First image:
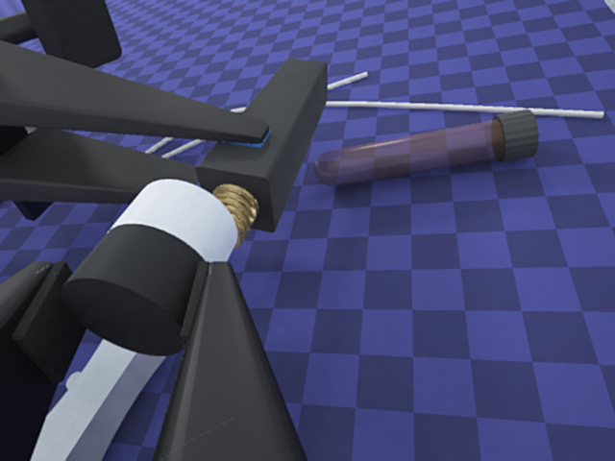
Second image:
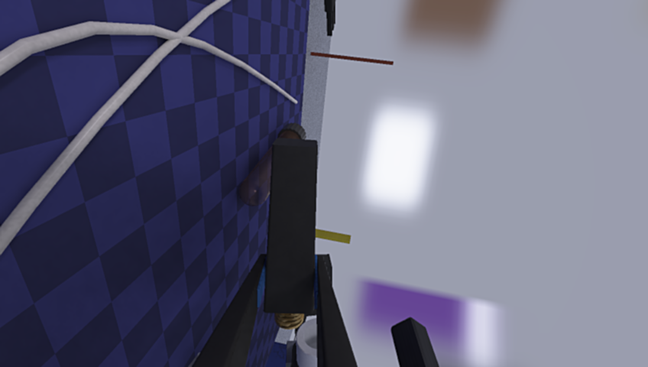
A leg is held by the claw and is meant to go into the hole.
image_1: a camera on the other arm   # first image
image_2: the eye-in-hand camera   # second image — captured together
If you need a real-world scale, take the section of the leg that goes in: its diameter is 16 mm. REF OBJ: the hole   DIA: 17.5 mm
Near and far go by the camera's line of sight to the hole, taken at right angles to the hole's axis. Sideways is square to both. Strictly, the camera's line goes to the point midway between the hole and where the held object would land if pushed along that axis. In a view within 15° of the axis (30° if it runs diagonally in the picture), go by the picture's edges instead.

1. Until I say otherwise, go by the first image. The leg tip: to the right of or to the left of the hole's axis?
right
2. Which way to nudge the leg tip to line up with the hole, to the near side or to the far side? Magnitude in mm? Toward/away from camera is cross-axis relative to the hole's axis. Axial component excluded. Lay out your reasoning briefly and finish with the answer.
The first image: tip at (217, 233), hole at (188, 220)
The second image: tip at (289, 319), hole at (319, 335)
Let g be the gap along the axis, d the offset away from the first image's camera, and s the offset to the right in the first image
s ≈ 8.5 mm
In the first image it looks 1.2 mm out along the axis: 0.78 g - 0.63 d + 0.03 s = 1.2
In the second image it looks -16.3 mm across the axis (right is positive): -0.84 d - 0.54 s = -16.3
Solving: g = 12.5 mm, d = 13.9 mm
Answer: near side, 13.9 mm
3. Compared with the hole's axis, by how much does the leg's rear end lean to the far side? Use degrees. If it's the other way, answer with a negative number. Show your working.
Tip at (217, 233)
50 mm back along its center line: (273, 139)
If it were straight, that would be at (266, 145)
The difference has a component of 9.4 px to the near side
At about 2.12 px/mm, that's 9.4 / 2.12 = 4.4 mm
Its rear end leans asin(4.4 / 50) = 5° that way, so its tip points to the far side
Answer: -5
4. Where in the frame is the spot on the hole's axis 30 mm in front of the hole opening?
(231, 155)
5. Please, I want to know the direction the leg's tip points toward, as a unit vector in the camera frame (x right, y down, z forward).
[-0.28, 0.71, -0.64]
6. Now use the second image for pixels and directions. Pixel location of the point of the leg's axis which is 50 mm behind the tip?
(292, 236)
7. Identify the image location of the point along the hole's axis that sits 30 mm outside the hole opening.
(319, 292)
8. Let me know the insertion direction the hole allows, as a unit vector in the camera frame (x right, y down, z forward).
[0.00, 0.93, 0.36]
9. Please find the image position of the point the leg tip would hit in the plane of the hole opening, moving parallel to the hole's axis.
(290, 336)
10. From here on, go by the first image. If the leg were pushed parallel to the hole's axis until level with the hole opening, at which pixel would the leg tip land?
(201, 263)
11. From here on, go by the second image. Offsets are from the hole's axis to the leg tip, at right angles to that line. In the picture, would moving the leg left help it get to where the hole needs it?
No
